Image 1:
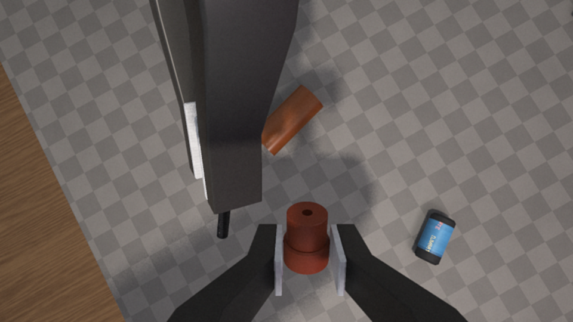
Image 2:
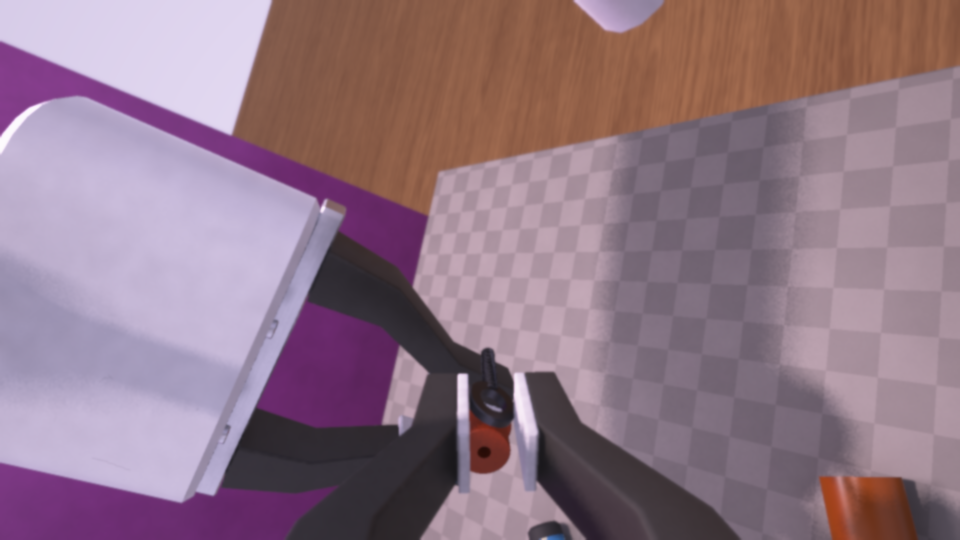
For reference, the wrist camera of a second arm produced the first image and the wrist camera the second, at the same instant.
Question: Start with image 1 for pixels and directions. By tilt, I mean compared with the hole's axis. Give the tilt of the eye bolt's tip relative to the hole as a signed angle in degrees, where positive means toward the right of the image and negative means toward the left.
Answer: -9°

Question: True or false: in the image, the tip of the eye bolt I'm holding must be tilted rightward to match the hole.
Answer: True

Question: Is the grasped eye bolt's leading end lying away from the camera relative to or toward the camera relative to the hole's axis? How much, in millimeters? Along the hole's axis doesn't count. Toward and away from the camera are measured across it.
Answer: toward, 12 mm

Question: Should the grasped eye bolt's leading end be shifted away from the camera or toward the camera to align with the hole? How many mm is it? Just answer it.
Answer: away, 12 mm

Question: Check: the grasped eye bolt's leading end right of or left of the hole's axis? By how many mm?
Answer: left, 32 mm
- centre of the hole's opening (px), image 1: (307, 212)
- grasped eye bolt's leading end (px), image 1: (222, 235)
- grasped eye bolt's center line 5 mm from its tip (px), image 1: (223, 223)
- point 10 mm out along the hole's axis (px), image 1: (307, 190)
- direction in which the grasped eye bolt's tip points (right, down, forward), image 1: [-0.16, 0.92, 0.37]
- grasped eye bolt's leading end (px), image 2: (487, 352)
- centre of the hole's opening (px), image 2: (484, 452)
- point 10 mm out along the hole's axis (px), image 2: (485, 474)
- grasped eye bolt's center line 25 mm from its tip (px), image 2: (492, 414)
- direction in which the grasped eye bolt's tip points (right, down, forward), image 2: [-0.04, -0.46, 0.89]
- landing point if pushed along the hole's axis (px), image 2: (487, 351)
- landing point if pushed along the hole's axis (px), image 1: (222, 238)

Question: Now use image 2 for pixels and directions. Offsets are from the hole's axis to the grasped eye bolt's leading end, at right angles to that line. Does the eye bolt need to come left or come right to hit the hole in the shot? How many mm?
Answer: Left, 3 mm

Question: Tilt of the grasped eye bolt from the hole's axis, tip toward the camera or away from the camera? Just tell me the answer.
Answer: toward

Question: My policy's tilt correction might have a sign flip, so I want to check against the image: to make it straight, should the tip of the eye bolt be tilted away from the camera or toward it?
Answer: The tip should be tilted away from the camera.
